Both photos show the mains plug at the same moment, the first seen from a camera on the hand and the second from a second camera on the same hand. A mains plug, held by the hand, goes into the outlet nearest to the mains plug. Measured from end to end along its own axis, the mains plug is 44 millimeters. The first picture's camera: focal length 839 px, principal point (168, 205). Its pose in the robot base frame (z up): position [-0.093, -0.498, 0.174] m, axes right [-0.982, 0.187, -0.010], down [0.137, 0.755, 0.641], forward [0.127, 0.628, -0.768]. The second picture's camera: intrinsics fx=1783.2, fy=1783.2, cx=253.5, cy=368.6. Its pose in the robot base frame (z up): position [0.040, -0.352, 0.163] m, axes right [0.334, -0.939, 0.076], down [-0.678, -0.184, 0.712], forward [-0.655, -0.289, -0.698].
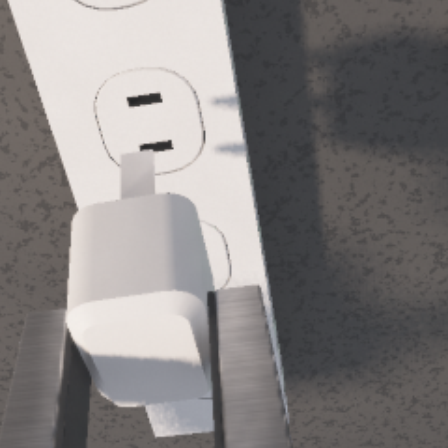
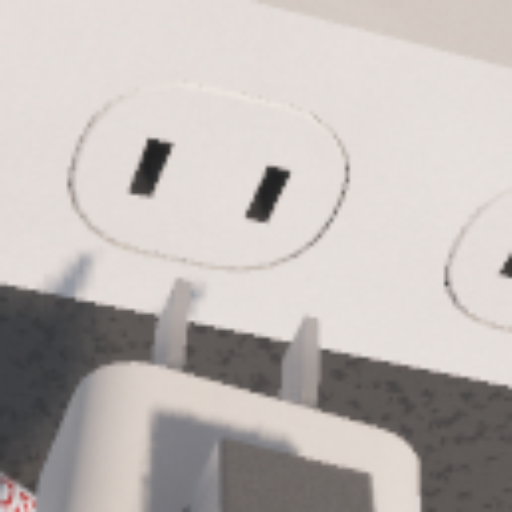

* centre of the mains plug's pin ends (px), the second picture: (238, 318)
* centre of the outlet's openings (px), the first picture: (150, 124)
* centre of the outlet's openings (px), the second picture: (209, 181)
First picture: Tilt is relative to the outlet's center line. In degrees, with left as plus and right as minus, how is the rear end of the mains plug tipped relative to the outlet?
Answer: -2.9°
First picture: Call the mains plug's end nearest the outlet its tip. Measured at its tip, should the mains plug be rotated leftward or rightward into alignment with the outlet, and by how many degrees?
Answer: Rightward, 2.9°
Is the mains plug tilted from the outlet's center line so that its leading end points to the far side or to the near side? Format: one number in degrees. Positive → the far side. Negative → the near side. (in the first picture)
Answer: -6.4
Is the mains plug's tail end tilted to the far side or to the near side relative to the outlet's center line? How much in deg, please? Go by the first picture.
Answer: 6.4° to the far side
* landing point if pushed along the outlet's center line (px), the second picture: (224, 181)
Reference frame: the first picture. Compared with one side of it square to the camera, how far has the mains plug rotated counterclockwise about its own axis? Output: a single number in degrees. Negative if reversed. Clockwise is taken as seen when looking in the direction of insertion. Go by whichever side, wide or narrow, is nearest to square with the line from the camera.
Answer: +10.9
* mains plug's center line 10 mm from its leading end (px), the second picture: (232, 393)
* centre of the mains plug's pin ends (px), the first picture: (144, 176)
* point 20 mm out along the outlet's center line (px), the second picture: (221, 316)
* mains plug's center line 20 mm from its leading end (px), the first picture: (145, 252)
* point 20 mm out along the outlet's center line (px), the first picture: (147, 180)
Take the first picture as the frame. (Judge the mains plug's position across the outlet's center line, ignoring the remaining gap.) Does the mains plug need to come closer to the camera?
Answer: No.
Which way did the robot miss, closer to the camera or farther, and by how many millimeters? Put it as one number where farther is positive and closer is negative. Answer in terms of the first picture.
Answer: -1.3 mm
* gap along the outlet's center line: 20.3 mm
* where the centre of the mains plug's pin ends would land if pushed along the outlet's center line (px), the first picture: (147, 118)
